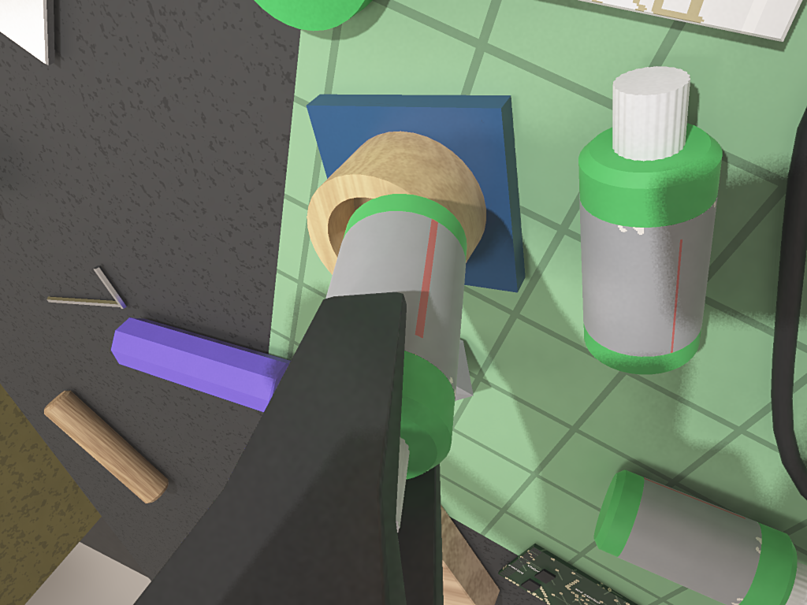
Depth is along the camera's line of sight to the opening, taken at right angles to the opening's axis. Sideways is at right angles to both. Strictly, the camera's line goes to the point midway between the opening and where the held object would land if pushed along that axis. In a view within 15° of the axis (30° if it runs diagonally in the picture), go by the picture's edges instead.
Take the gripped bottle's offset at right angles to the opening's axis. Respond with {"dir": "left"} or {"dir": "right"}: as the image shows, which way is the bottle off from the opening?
{"dir": "right"}

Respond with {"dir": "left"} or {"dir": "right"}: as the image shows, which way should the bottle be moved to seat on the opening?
{"dir": "left"}

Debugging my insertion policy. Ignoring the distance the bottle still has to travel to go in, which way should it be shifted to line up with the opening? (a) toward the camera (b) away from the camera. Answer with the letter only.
b

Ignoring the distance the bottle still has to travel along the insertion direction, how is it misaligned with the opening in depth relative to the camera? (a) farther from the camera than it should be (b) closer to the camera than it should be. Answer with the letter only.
b

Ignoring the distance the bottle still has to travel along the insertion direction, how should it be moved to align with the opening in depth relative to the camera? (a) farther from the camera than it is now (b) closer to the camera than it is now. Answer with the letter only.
a

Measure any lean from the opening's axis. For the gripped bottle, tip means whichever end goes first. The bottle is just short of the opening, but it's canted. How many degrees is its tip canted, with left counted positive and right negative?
+17°

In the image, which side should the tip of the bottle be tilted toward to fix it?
Right
